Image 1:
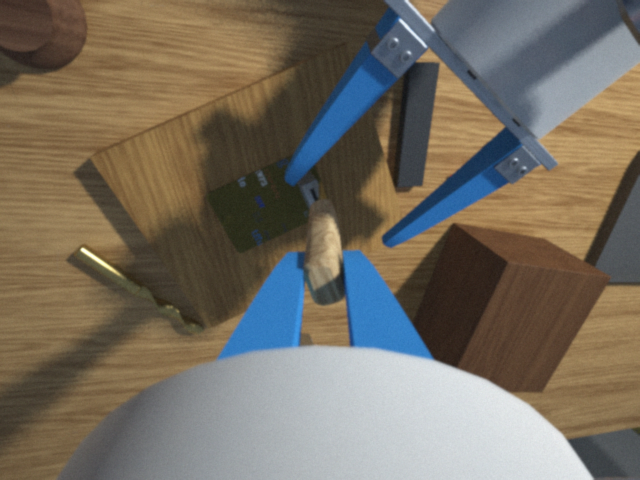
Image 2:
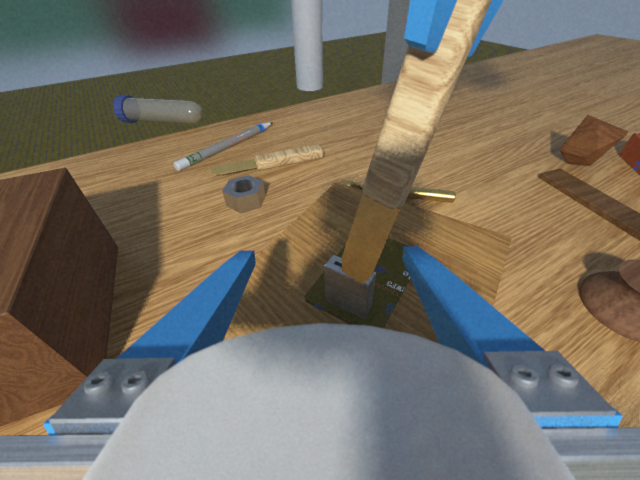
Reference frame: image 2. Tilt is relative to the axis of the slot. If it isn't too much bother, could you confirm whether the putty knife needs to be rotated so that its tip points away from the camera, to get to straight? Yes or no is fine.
Yes

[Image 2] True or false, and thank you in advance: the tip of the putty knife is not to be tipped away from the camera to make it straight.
False

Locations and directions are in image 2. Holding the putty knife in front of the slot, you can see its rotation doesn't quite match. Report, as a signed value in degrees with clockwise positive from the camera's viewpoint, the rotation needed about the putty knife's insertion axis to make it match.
-4 degrees

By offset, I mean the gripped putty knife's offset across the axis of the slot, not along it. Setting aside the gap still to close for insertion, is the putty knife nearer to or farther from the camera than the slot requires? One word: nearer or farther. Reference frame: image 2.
nearer

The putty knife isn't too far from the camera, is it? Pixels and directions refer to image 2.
No, it isn't.

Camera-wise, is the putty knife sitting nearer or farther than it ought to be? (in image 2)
nearer

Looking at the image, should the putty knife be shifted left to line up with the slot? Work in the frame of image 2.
Yes

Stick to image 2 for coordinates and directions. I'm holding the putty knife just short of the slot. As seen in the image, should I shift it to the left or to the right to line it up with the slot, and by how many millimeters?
To the left, 1.5 mm

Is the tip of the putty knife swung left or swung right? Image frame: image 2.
It's swung left.

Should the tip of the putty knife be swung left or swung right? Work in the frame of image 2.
It should be swung right.

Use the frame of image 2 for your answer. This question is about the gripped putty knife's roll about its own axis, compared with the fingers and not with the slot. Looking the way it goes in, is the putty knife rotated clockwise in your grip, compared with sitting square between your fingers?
No

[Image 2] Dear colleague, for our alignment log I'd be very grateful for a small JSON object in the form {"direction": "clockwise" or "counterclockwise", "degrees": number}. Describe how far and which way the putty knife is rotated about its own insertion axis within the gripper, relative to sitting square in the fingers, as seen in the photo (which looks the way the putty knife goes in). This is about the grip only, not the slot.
{"direction": "counterclockwise", "degrees": 16}

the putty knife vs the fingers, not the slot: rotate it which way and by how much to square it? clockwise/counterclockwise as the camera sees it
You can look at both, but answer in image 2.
clockwise, 16°
